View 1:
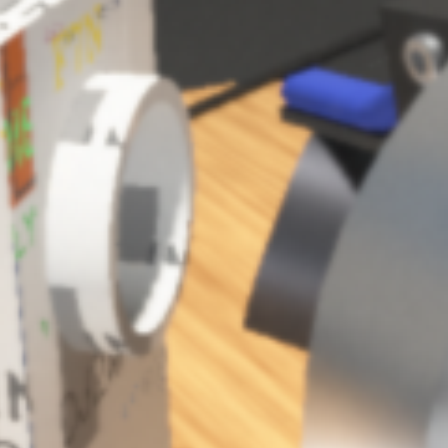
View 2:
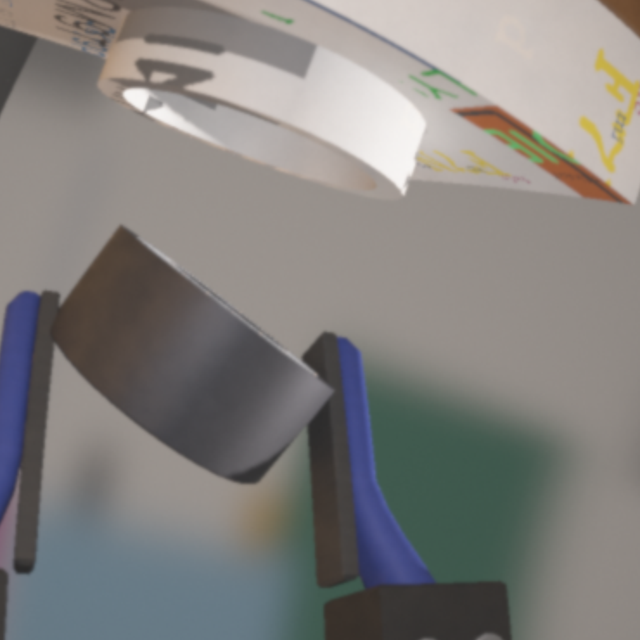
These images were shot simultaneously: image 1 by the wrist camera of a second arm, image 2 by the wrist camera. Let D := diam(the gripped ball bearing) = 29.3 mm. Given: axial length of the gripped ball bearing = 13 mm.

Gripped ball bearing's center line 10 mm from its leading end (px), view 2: [173, 377]
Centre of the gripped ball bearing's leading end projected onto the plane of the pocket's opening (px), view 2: [287, 149]
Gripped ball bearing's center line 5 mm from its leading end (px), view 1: [322, 232]
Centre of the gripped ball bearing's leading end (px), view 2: [228, 305]
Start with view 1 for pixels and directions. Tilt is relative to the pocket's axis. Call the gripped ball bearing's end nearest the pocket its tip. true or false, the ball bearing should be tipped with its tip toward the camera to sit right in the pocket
false
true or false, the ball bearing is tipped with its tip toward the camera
true
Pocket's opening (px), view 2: [250, 140]
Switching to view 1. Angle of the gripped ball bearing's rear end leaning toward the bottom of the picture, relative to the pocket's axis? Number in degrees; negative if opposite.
+16
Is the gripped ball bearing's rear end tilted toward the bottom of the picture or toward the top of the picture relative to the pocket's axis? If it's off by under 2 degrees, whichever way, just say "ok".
Down
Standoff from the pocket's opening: 18 mm
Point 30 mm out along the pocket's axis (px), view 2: [159, 383]
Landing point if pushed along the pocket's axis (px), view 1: [143, 207]
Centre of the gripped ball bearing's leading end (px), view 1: [284, 218]
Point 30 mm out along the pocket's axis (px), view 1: [383, 236]
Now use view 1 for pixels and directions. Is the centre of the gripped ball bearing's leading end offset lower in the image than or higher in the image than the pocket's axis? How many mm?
1 mm higher
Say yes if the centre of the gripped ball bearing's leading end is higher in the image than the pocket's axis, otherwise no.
Yes
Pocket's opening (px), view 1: [155, 217]
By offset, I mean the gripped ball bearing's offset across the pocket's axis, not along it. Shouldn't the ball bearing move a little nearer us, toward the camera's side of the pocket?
No
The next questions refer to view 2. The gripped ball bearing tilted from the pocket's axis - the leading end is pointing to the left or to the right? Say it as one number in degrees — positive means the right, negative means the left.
+17
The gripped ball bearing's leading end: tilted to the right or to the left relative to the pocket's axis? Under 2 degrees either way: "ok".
Right
